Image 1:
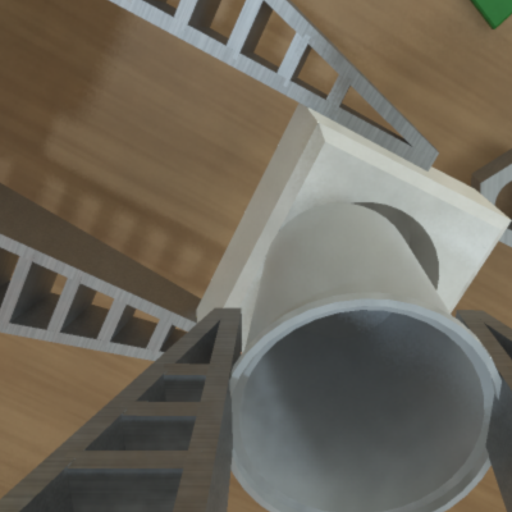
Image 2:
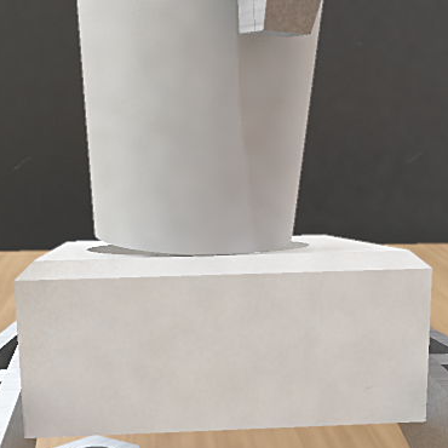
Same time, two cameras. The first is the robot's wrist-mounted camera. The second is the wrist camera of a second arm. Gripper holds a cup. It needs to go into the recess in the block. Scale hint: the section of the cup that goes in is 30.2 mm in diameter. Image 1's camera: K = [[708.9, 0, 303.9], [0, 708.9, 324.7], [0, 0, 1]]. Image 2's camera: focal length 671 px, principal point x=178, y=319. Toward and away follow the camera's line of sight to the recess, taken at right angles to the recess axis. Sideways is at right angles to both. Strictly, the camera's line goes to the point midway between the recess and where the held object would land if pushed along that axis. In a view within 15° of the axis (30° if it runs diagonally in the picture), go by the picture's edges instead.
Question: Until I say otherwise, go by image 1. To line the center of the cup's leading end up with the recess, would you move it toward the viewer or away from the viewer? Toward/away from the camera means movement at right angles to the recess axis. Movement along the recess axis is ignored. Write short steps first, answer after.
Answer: Image 1: leading end at x=337, y=274, recess at x=356, y=284
Image 2: leading end at x=193, y=234, recess at x=197, y=246
Let g be the gap along the axis, d the offset away from image 1's camera, and s the offset to the right in image 1
s ≈ -2.5 mm
In image 1 it looks -3.6 mm out along the axis: 0.48 g + 0.88 d + 0.02 s = -3.6
In image 2 it looks 1.9 mm out along the axis: 1.0 g + 0.06 d + 0.03 s = 1.9
Solving: g = 2.3 mm, d = -5.3 mm
So: Away
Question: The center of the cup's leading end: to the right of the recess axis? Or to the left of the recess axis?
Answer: Left
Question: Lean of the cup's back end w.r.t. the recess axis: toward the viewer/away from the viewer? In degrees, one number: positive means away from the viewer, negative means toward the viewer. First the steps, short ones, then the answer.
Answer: If it were straight, the cup would be seen about 27° from end-on
It's seen about 23° from end-on
Its back end leans 27 - 23 = 4° toward the viewer, so its leading end points away from the viewer
So: -4
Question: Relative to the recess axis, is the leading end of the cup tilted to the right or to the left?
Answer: Right
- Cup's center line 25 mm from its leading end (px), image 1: x=347, y=331
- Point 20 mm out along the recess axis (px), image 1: x=380, y=330
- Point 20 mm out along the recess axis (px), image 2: x=195, y=119
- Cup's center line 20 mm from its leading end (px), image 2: x=196, y=98
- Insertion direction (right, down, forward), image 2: [0.02, 0.98, 0.17]
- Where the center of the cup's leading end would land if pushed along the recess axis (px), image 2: x=193, y=248
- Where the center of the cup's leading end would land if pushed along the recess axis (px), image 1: x=335, y=269
